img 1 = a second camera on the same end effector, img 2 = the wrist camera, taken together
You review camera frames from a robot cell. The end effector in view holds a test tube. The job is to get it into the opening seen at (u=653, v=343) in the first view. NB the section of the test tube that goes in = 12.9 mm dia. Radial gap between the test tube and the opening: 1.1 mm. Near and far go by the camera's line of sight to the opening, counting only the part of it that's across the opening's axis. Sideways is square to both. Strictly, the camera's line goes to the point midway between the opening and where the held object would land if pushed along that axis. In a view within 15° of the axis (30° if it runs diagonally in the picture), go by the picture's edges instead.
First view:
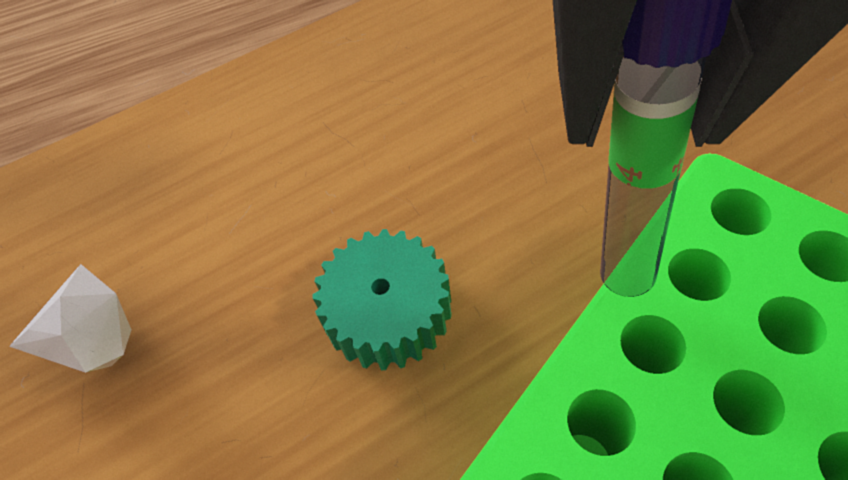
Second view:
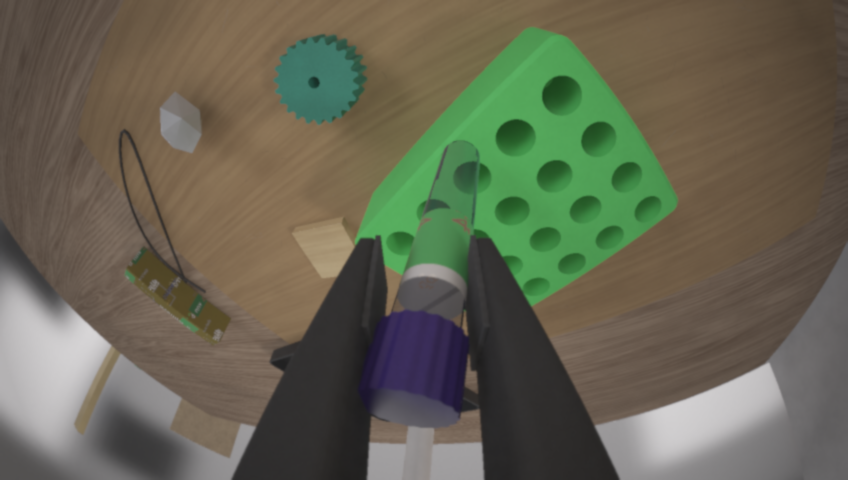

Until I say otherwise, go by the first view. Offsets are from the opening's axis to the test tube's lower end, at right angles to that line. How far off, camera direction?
9.4 mm too far from the camera.
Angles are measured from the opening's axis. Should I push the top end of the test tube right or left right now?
Right
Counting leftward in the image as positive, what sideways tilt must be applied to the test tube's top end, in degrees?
-5°
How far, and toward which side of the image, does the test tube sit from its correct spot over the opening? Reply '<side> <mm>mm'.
left 11.2mm
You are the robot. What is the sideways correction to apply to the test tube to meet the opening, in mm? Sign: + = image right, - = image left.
+11.2 mm
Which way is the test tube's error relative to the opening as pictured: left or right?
Left
